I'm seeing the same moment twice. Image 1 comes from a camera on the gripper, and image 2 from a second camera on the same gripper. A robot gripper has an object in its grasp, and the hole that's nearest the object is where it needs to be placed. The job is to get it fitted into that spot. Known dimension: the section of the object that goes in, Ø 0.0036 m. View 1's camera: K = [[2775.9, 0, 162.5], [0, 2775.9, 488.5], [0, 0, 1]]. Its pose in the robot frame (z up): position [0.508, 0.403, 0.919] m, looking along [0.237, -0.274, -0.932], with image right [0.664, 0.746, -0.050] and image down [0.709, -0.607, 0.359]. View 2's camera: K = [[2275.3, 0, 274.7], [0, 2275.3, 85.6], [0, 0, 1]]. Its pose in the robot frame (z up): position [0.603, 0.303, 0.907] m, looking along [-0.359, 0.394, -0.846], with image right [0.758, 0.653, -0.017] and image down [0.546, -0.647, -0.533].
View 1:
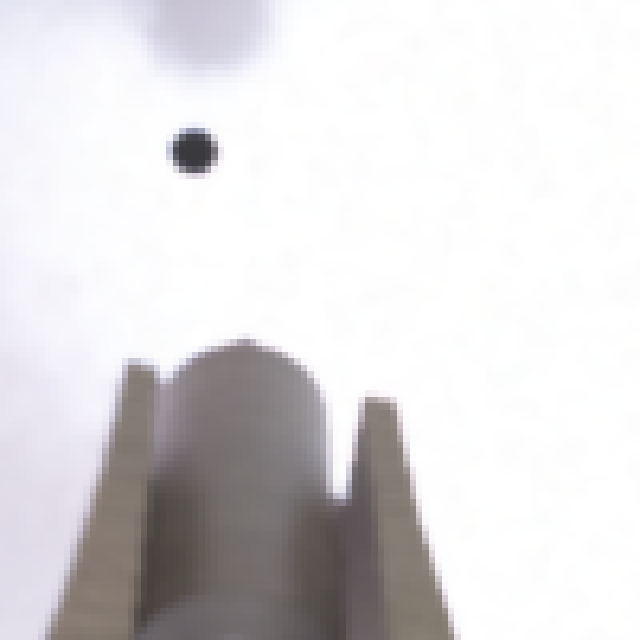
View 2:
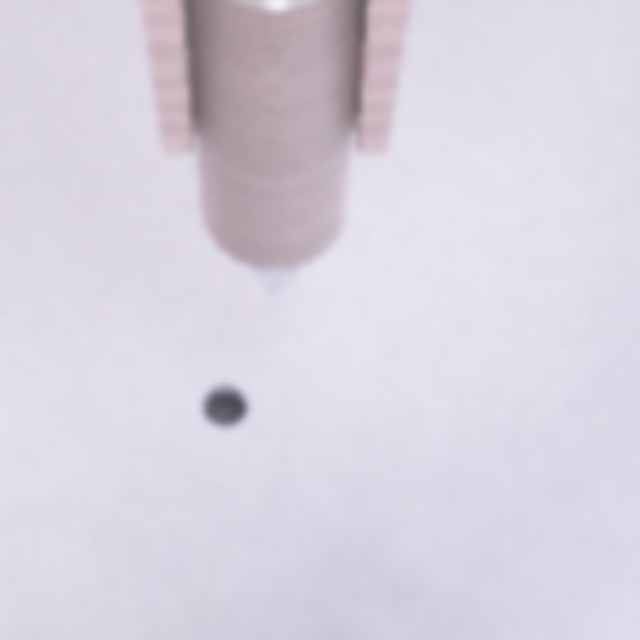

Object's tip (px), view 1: (244, 334)
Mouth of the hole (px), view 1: (194, 152)
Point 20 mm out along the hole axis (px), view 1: (182, 224)
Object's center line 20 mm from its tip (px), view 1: (241, 449)
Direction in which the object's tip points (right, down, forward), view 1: [0.04, -0.39, 0.92]
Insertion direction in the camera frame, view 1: [0.05, -0.36, 0.93]
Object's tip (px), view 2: (275, 295)
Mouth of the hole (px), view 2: (225, 405)
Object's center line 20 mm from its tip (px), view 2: (275, 176)
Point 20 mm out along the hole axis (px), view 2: (216, 306)
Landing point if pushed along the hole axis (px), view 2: (280, 446)
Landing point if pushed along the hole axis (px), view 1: (253, 213)
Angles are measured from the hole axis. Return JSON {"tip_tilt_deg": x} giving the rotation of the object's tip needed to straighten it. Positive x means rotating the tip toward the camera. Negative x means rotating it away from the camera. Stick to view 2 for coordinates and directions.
{"tip_tilt_deg": 2}
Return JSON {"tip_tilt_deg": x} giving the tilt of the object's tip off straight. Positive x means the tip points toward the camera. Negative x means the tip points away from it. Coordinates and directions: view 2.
{"tip_tilt_deg": -2}
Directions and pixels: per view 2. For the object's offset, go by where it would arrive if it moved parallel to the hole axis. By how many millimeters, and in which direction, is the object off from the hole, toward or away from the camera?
4.3 mm toward the camera
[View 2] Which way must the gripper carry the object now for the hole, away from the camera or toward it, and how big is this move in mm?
Away from the camera, 4.3 mm.
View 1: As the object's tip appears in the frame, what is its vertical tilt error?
Tip tilted up
